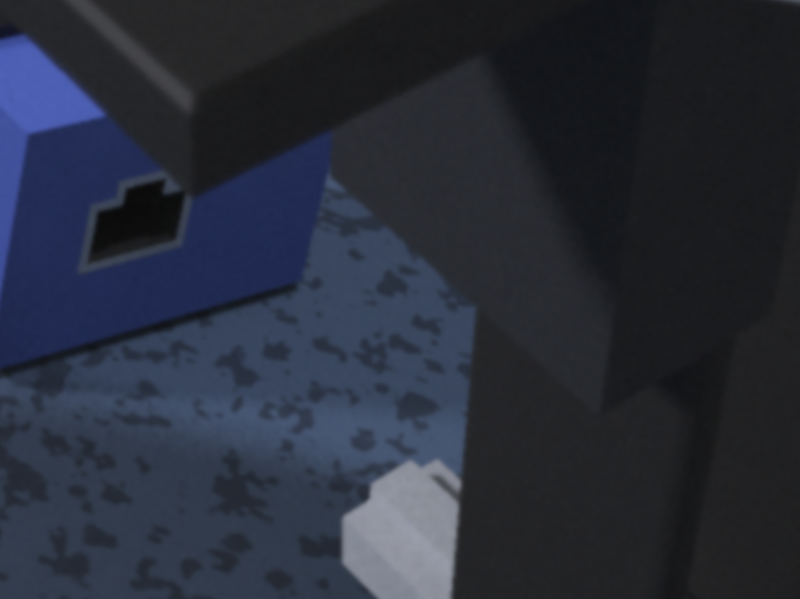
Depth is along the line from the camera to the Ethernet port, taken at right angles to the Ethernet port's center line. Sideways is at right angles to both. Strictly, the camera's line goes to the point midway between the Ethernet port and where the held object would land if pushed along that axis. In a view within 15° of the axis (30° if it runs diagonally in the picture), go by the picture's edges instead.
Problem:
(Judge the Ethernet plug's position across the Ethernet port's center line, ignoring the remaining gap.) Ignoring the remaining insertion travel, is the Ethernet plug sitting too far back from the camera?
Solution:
Yes.

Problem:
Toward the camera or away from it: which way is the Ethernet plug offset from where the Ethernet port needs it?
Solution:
Away

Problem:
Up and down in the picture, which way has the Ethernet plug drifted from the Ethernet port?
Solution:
Down

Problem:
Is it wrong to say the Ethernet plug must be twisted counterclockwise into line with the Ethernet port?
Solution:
Yes
